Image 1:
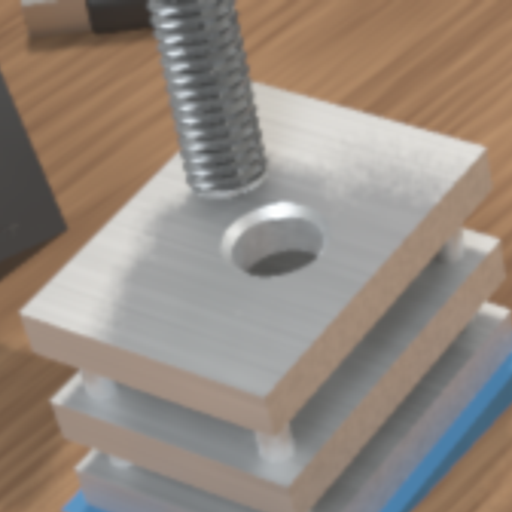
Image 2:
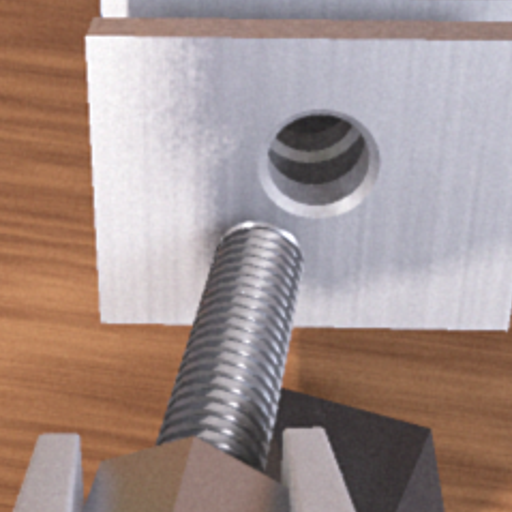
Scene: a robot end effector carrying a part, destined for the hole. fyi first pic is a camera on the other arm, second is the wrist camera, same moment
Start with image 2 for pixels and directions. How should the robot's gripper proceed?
Swing the part's tail end 10° right and 5° towards the camera, pivoting on its tip. Move the part 8 mm right and 12 mm towards the camera. Then guide it straight in.
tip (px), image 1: (228, 180)
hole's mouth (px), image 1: (275, 240)
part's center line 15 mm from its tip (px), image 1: (207, 78)
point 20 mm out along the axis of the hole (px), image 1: (246, 118)
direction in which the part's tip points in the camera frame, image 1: [0.12, 0.75, 0.65]
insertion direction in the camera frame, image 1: [0.12, 0.61, 0.78]
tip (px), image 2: (260, 255)
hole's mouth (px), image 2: (318, 165)
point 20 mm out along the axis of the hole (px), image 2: (331, 246)
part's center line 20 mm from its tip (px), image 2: (234, 360)
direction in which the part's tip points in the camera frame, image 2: [0.20, -0.54, 0.82]
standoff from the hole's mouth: 1 mm
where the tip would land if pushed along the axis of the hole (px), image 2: (260, 250)
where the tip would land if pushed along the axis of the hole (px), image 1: (230, 187)
